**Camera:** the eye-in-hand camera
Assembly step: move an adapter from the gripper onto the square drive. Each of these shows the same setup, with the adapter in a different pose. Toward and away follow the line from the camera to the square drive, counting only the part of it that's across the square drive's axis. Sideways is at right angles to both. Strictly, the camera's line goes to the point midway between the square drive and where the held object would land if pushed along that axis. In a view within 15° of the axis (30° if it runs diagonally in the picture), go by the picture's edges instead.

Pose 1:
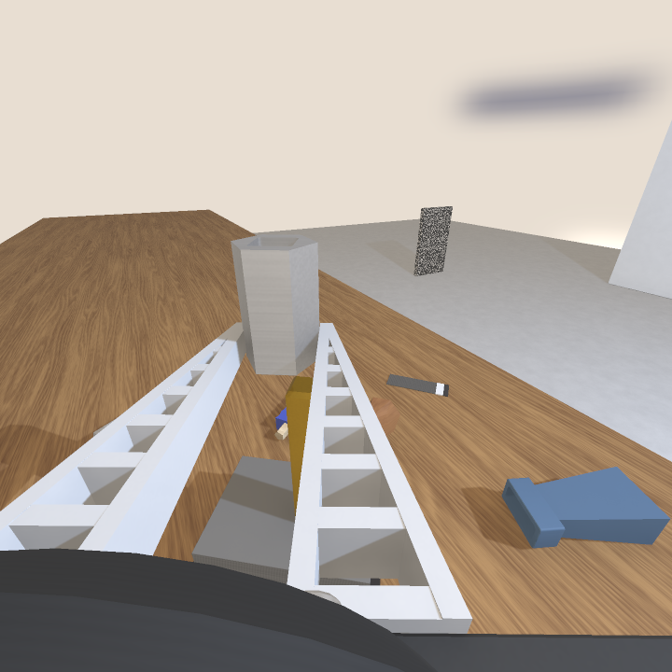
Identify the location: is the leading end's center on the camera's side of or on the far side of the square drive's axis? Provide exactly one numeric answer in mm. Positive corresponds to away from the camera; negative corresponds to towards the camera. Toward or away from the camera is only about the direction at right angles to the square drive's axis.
3.1
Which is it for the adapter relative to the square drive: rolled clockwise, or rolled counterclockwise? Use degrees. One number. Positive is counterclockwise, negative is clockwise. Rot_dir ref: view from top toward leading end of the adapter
5
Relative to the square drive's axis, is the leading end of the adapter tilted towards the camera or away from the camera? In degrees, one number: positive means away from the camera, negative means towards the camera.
0
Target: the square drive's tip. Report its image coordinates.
(306, 384)
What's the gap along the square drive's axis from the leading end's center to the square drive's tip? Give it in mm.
10.2 mm

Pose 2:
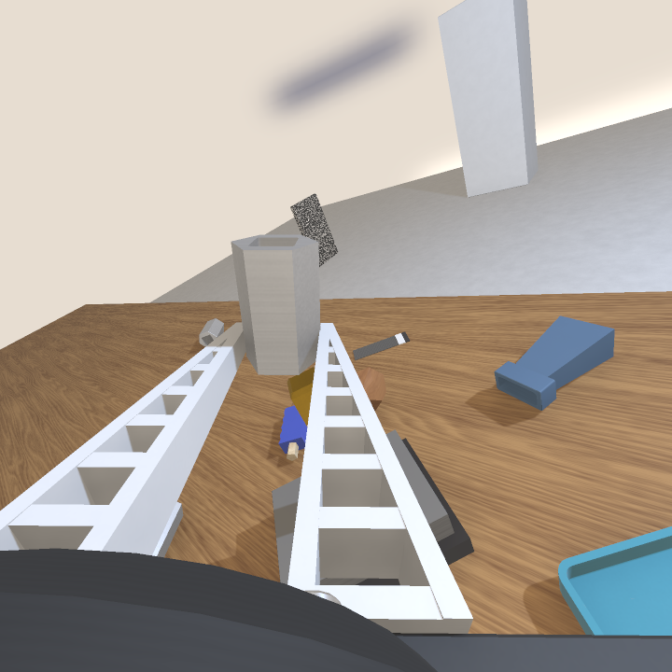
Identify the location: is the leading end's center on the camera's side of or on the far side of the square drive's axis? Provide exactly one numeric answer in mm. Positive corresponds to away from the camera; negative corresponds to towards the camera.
2.3
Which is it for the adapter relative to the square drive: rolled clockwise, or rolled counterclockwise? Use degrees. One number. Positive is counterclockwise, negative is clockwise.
-15
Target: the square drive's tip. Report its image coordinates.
(302, 379)
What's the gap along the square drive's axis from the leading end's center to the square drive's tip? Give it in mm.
10.5 mm

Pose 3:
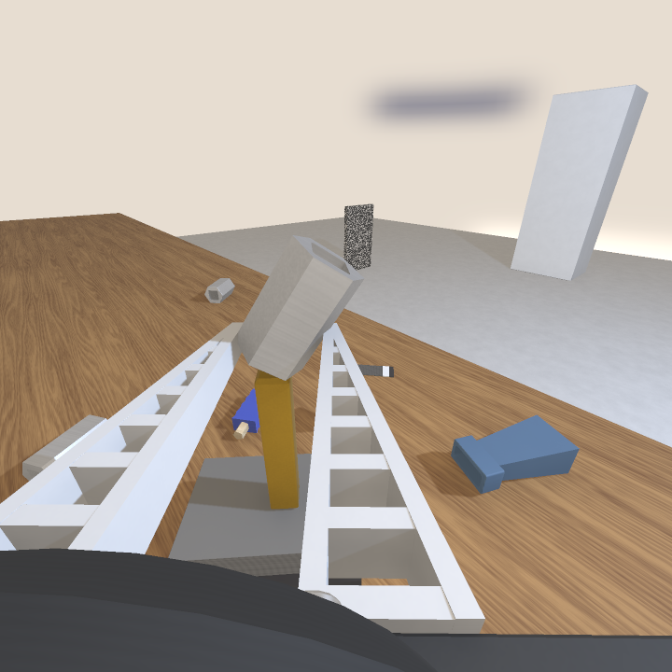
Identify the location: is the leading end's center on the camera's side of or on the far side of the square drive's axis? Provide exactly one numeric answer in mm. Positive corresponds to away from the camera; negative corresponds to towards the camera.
-3.5
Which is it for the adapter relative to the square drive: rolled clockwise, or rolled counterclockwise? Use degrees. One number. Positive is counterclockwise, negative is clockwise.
3
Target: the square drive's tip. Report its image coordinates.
(273, 371)
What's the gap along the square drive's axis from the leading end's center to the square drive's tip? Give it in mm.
9.1 mm

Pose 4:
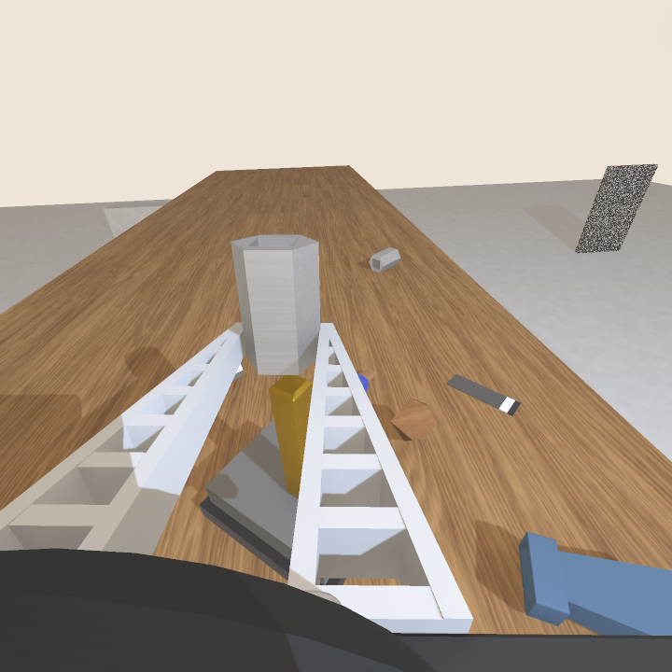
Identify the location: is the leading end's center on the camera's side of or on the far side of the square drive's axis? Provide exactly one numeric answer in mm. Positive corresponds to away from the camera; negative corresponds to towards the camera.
-3.2
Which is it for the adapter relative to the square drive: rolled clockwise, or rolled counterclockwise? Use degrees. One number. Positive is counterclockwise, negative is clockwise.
32
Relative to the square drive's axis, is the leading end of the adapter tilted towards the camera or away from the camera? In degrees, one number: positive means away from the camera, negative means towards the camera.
-6
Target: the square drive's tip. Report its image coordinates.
(290, 382)
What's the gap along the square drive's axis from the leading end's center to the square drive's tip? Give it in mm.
14.8 mm
